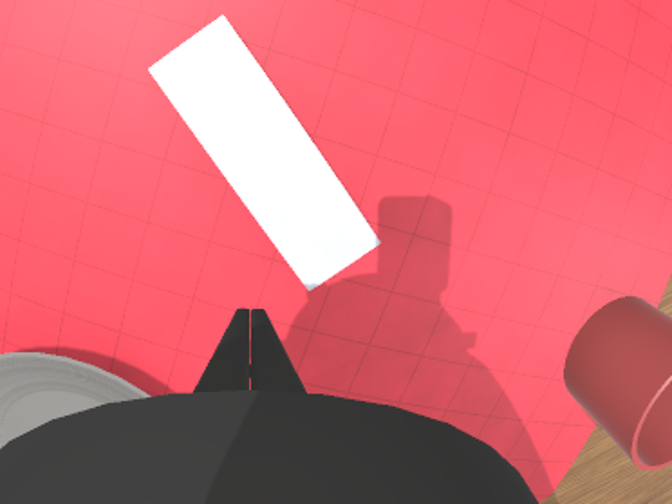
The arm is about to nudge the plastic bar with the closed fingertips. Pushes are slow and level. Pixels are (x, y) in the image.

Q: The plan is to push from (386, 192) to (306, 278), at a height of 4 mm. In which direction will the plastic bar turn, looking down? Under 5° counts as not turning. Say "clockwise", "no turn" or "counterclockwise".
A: clockwise
